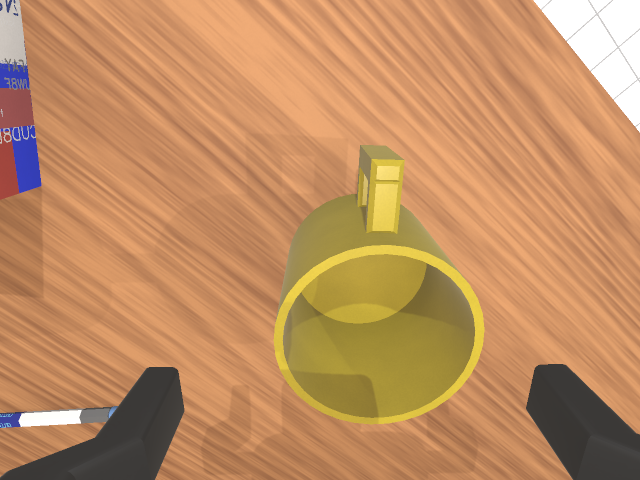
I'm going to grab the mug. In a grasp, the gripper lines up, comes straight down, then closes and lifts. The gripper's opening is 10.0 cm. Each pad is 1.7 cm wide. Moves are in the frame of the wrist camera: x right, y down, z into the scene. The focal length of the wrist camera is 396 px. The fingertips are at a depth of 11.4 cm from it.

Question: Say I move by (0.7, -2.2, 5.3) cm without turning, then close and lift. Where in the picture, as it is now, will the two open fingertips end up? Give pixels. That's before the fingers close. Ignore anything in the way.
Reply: (243, 289) and (480, 288)

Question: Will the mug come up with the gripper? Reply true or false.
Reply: true
